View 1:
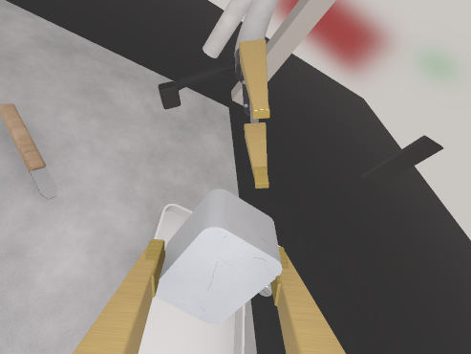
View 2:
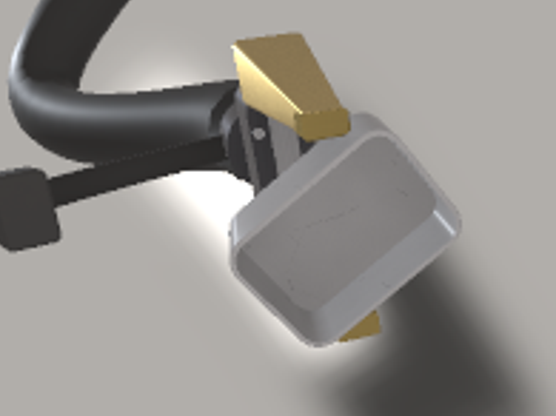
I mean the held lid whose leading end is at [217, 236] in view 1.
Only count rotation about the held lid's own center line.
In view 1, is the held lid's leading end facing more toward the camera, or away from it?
away

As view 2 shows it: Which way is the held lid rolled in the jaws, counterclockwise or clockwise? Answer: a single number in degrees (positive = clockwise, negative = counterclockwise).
-32

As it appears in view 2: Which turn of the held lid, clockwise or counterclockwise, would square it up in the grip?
clockwise

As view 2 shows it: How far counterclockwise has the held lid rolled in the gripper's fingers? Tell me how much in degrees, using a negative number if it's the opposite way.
32
